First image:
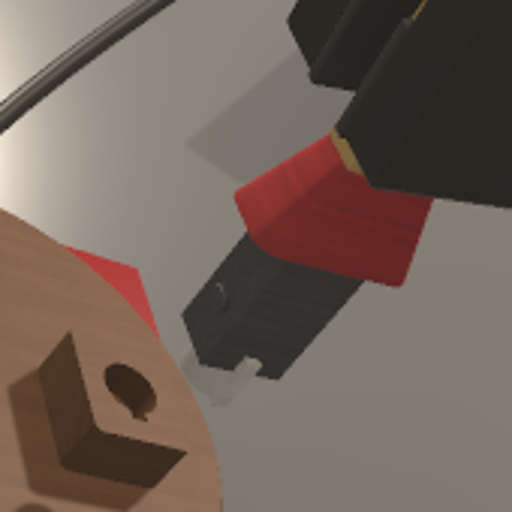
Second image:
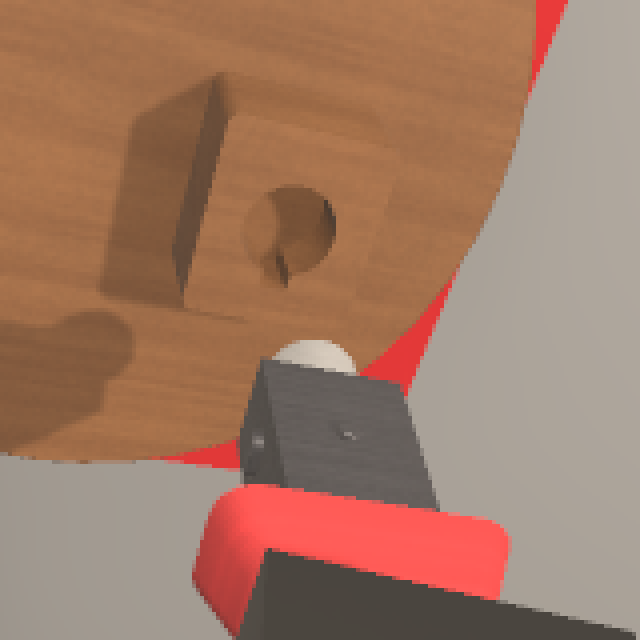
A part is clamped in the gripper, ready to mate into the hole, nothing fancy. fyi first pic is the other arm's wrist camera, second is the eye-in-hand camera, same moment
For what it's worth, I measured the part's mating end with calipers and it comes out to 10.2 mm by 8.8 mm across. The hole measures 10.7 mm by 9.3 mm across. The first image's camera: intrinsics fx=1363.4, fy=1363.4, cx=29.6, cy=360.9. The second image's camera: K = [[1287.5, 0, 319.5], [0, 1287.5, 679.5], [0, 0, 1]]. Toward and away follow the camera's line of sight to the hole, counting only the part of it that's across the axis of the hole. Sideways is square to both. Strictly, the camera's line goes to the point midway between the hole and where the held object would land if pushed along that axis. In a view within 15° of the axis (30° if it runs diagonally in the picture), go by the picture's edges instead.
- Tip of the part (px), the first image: x=206, y=374
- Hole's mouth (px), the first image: x=130, y=388
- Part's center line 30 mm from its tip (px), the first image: x=336, y=219
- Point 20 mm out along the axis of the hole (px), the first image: x=211, y=298
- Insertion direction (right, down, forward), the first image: [-0.51, 0.63, 0.59]
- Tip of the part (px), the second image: x=309, y=378
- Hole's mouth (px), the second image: x=289, y=232
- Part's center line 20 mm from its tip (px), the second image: x=340, y=510
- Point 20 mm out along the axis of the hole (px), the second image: x=331, y=345
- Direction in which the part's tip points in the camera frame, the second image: [-0.13, -0.71, 0.69]
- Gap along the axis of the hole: 13 mm
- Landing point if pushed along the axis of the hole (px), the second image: x=284, y=305
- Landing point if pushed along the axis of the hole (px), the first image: x=152, y=431
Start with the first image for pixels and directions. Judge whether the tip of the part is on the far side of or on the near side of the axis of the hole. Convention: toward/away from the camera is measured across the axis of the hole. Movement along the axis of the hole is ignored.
Near side
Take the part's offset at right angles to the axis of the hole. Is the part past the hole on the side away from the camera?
No
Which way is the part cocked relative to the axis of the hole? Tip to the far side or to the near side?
Far side
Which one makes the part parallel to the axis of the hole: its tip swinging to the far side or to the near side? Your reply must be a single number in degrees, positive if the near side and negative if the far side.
+2
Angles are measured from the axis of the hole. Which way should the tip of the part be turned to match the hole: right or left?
Left
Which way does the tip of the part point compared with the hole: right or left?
Right
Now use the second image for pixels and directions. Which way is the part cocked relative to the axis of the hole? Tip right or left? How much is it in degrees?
Right, 3°
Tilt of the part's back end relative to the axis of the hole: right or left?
Left
